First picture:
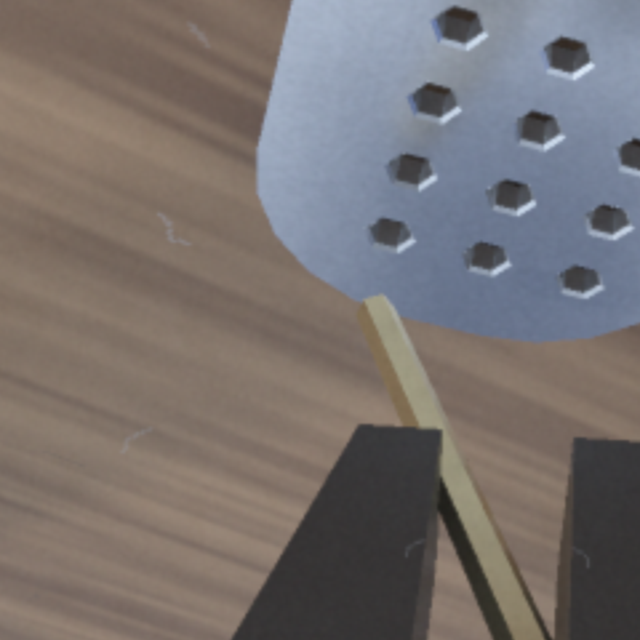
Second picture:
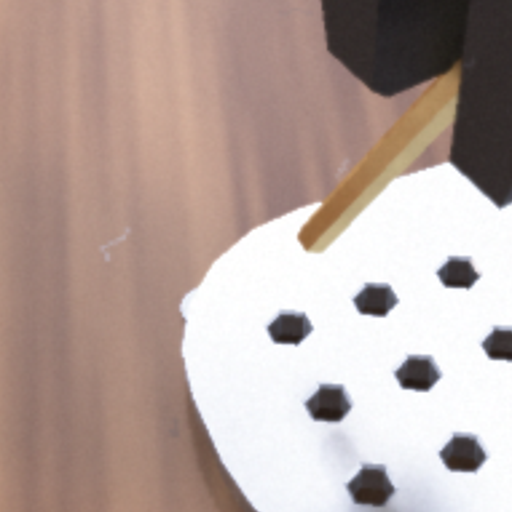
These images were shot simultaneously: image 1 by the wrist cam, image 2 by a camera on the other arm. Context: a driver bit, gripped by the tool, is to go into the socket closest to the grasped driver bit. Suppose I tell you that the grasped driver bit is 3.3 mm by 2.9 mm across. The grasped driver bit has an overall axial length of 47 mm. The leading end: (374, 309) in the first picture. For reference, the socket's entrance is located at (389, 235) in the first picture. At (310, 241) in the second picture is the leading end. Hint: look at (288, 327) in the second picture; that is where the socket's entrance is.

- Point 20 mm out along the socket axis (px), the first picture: (351, 411)
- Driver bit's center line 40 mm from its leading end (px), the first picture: (517, 628)
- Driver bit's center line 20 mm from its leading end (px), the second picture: (429, 115)
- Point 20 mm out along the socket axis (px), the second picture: (284, 178)
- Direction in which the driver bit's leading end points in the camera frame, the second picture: [-0.43, 0.49, 0.76]
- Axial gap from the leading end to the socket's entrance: 11 mm
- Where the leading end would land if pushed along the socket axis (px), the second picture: (311, 319)
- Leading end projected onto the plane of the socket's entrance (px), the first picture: (394, 218)
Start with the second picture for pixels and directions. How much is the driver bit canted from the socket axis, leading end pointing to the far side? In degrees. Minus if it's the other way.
8
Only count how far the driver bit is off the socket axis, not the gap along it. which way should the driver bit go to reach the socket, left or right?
left
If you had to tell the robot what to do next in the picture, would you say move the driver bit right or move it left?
I'd say move it left.
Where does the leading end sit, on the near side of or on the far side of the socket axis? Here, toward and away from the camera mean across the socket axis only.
Far side
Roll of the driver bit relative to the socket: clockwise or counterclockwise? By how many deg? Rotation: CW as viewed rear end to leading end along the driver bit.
Counterclockwise, 18°
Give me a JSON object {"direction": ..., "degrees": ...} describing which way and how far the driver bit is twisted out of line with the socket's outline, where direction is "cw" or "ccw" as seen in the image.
{"direction": "ccw", "degrees": 18}
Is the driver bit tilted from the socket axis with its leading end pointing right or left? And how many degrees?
Left, 28°
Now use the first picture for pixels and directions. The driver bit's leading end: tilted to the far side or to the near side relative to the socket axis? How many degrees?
Far side, 23°
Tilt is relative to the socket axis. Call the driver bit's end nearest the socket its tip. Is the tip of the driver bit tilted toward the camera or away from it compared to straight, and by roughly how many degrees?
Away from the camera, 23°
